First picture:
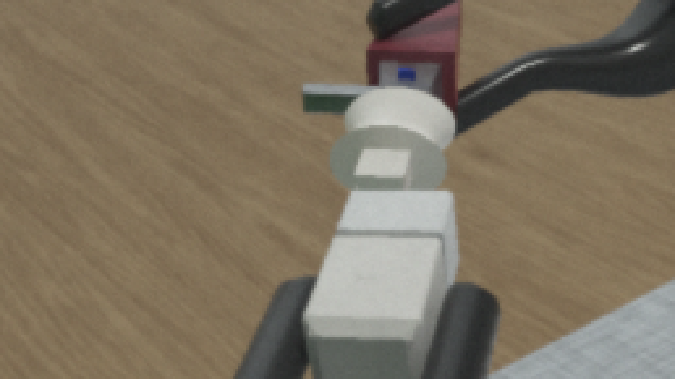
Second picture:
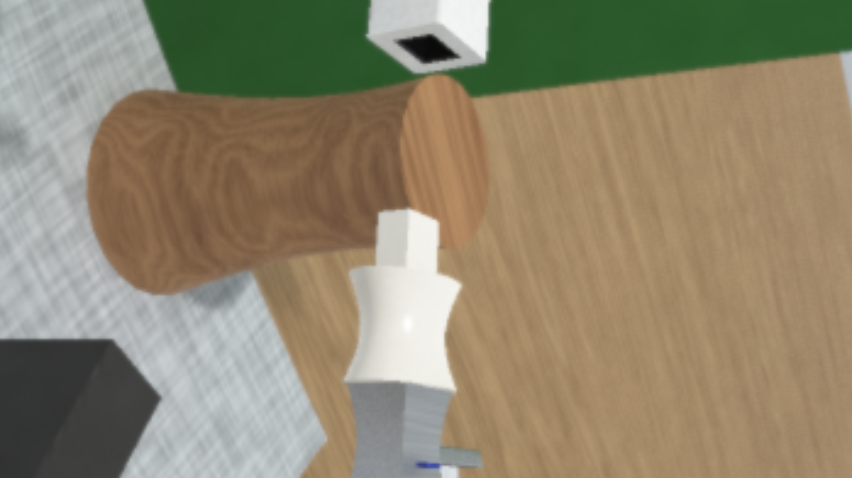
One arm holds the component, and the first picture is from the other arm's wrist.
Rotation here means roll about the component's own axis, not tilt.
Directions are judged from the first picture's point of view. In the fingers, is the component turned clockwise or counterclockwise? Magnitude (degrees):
21 deg clockwise
